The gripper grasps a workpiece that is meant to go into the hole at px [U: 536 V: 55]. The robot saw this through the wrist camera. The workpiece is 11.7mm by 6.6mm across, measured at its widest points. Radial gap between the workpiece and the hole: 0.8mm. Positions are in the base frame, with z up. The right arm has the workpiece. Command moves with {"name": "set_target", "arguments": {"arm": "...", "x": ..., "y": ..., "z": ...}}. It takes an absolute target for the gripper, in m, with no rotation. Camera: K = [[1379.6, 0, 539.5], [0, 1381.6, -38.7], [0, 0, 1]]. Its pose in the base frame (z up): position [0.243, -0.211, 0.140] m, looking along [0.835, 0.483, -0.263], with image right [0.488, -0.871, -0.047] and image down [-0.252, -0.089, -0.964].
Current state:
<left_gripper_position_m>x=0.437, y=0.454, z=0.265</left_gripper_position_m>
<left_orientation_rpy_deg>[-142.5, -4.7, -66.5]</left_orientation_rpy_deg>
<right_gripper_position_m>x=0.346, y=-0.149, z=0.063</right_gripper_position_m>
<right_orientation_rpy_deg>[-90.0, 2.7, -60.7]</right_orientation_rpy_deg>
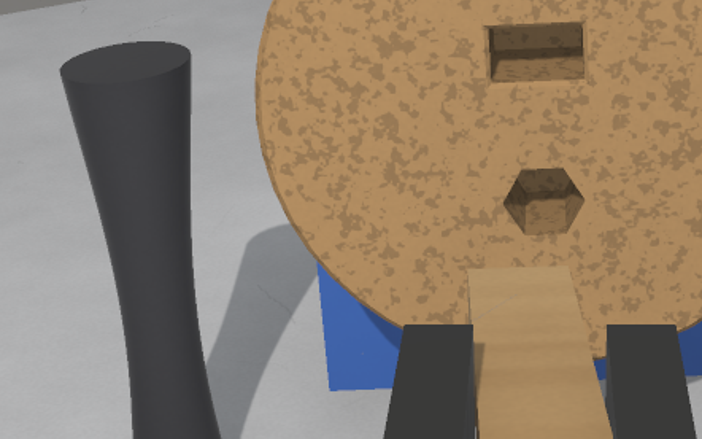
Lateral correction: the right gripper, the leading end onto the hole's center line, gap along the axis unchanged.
{"name": "set_target", "arguments": {"arm": "right", "x": 0.347, "y": -0.151, "z": 0.078}}
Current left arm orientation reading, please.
[-142.5, -4.7, -66.5]
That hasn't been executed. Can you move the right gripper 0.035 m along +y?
{"name": "set_target", "arguments": {"arm": "right", "x": 0.346, "y": -0.114, "z": 0.063}}
